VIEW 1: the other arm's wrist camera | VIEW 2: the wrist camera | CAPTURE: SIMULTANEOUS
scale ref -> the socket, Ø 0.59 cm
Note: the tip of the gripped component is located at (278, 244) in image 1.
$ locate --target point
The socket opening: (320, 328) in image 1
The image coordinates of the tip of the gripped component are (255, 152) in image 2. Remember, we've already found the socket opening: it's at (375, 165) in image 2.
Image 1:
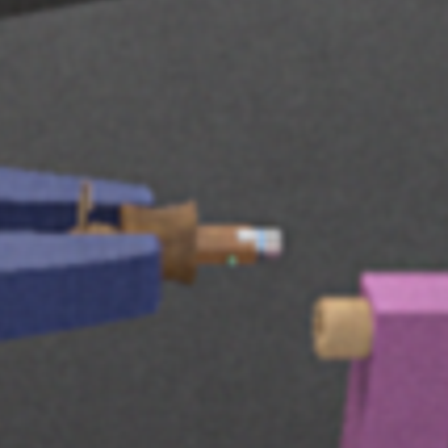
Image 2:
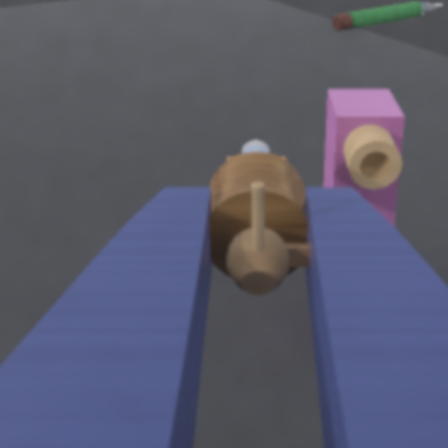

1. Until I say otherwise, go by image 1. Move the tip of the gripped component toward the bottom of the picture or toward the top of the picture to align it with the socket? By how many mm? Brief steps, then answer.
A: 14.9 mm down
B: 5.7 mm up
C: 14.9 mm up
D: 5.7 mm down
Tip at (278, 244), socket at (320, 328)
Gap along the axis ≈ 4.2 mm
Pushed straight in, it lands at (300, 244)
Its miss has a component of 83.3 px toward the top of the picture
Scale that way ≈ 5.58 px/mm
Offset = 83.3 / 5.58 = 14.9 mm
Final answer: A

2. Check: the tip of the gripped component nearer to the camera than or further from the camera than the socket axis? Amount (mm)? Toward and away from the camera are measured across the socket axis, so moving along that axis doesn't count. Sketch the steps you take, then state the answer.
Image 1: tip at (278, 244), socket at (320, 328)
Image 2: tip at (255, 152), socket at (375, 165)
Let g be the gap along the axis, d the offset away from image 1's camera, and s the offset downward in image 1
s ≈ -14.9 mm
In image 1 it looks 7.5 mm out along the axis: 0.98 g + 0.19 d + 0.01 s = 7.5
In image 2 it looks -19.4 mm across the axis (right is positive): -1.0 d + 0.08 s = -19.4
Solving: g = 4.3 mm, d = 18.2 mm
Final answer: 18.2 mm further
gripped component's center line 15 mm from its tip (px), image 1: (198, 244)
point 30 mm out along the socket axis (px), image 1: (148, 329)
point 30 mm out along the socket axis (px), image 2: (410, 254)
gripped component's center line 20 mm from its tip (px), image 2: (256, 207)
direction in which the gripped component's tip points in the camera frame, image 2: [-0.01, -0.39, 0.92]
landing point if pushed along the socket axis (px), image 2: (255, 143)
